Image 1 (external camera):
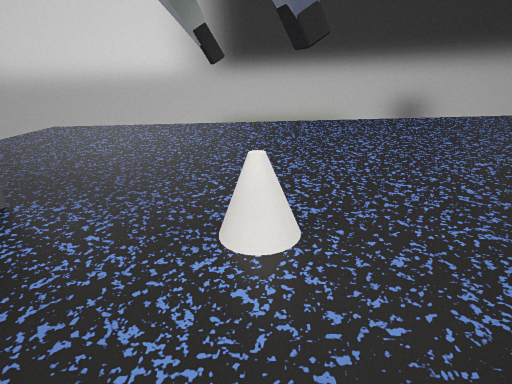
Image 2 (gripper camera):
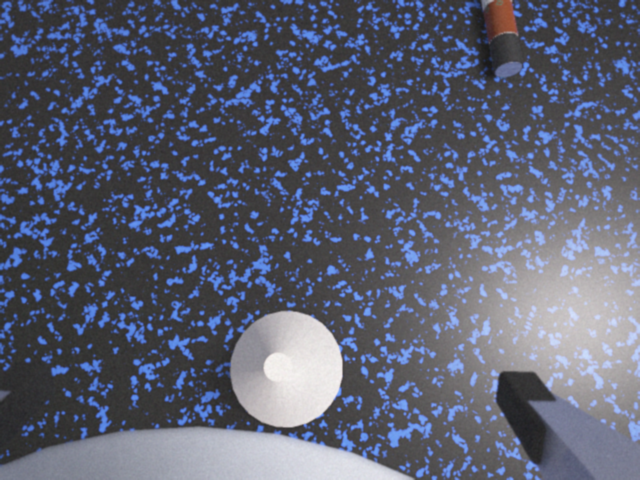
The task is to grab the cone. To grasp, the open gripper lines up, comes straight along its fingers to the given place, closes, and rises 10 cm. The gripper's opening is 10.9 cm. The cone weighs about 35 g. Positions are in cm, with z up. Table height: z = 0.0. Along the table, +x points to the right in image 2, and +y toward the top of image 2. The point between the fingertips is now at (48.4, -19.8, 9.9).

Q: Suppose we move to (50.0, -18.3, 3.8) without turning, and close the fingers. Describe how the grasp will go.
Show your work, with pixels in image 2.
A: Open fingertips: (188, 334) and (478, 339)
Their height above the table: 3.8 cm
Way in: clear.
The fingers overlap it by 1.6 cm from their tips.
They only catch its edge, so the first finger pushes it aside.
Answer: A finger catches its edge, and pushes it aside.
